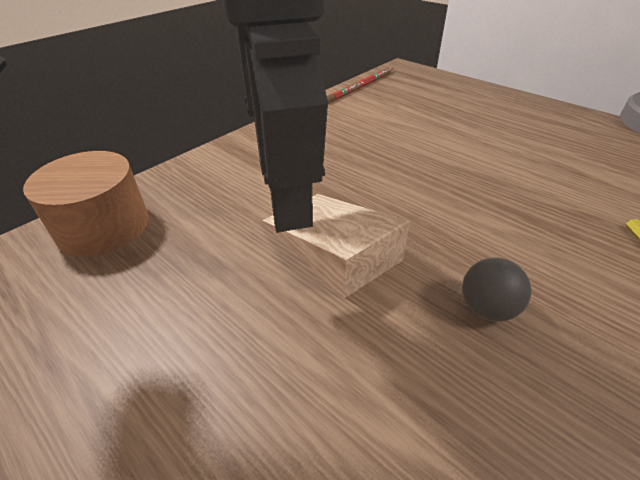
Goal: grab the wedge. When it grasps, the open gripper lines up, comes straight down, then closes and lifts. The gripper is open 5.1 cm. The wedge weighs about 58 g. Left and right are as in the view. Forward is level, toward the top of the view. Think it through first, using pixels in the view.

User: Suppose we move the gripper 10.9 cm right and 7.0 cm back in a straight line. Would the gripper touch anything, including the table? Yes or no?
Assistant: Path of the gripper's tip: (284, 195) to (500, 279)
Height above the table: 5.2 cm to 5.2 cm
Nothing is in the way.
Answer: No
